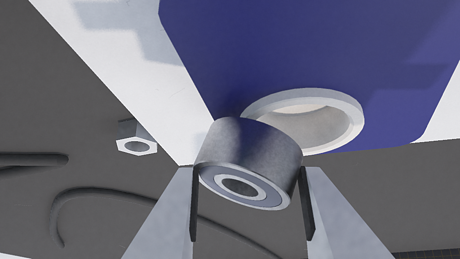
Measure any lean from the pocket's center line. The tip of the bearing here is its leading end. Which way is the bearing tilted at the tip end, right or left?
Right
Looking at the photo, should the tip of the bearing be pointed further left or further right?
It should be pointed further left.
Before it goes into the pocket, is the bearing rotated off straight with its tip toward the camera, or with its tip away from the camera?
It's rotated with its tip away from the camera.
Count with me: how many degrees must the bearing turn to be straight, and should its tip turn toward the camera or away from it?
4 degrees, toward the camera.
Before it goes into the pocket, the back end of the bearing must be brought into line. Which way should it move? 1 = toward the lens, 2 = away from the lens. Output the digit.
2
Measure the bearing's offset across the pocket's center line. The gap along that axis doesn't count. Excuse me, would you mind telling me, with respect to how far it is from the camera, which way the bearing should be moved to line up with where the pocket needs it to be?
Farther from the camera
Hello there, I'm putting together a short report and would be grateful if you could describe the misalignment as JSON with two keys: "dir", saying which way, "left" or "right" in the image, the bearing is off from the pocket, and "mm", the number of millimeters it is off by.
{"dir": "left", "mm": 14.6}
